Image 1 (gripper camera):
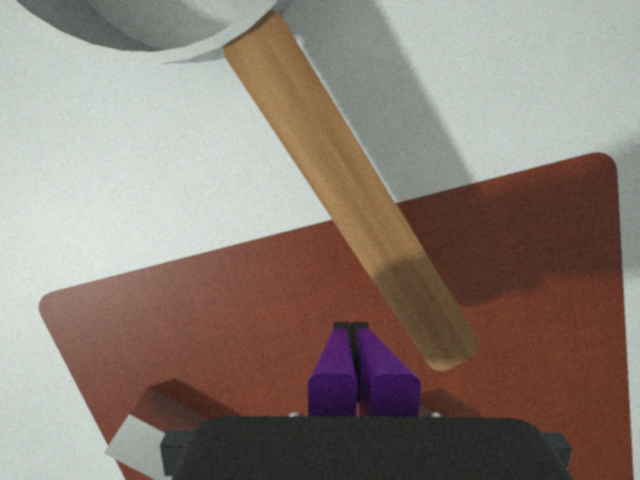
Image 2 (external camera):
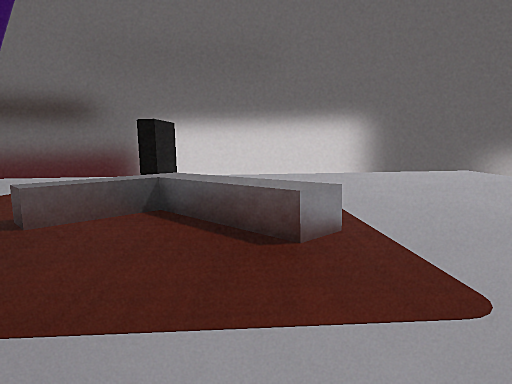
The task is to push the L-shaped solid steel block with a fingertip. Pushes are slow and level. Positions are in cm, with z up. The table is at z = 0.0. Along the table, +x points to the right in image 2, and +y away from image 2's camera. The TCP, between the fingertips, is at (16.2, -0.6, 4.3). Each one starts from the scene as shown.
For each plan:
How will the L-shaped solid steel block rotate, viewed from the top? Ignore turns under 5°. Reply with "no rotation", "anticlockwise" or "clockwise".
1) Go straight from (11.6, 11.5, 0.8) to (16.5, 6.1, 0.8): anticlockwise
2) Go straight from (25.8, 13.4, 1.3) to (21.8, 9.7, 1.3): no rotation
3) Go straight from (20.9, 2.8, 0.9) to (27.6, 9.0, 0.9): anticlockwise
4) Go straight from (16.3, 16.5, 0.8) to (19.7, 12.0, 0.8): no rotation
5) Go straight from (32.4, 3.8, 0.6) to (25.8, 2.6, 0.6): clockwise
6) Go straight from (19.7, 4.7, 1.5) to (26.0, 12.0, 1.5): anticlockwise
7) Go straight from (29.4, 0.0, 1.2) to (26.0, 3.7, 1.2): no rotation
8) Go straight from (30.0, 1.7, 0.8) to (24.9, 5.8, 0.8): no rotation
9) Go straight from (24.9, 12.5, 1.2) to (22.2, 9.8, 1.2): no rotation
